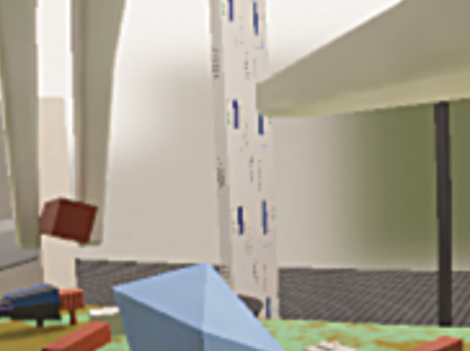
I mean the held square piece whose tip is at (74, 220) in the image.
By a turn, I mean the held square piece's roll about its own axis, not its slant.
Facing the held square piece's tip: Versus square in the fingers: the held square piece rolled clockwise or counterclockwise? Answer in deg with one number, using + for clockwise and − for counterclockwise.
16.7
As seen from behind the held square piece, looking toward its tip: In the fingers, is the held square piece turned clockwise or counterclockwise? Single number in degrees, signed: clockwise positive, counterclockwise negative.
-16.7
